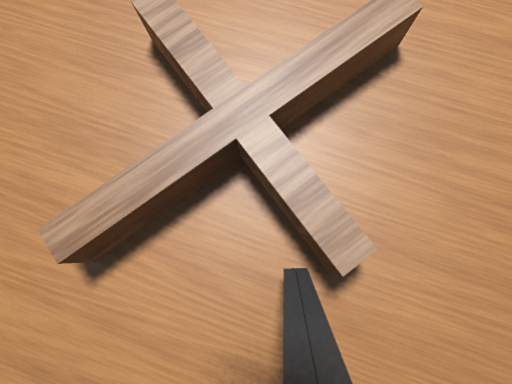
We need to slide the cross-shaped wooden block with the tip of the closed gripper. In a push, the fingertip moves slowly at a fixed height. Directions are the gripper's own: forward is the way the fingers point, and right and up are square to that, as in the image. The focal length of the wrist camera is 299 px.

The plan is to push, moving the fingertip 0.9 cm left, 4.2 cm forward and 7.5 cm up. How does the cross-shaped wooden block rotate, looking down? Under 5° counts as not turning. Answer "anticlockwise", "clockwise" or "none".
anticlockwise

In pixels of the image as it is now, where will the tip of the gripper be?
(266, 76)

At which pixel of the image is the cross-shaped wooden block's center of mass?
(243, 124)

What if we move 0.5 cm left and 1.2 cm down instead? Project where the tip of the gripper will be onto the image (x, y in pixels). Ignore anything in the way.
(282, 304)
